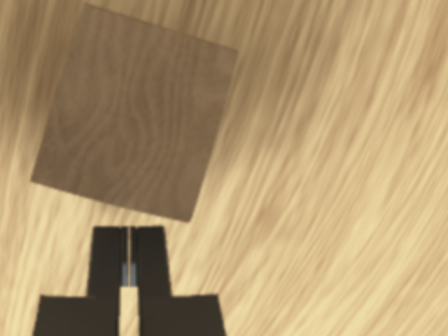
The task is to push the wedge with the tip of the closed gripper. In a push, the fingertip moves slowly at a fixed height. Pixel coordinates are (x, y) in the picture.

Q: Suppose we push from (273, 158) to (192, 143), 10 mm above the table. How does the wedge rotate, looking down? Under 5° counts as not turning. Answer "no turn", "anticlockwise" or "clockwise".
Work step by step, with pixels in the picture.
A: In the picture, it goes mostly left.
The center of mass is at (130, 128).
The push's line passes through the center of mass.
Pushing left, through the center of mass, slides it with almost no turn.
Answer: no turn
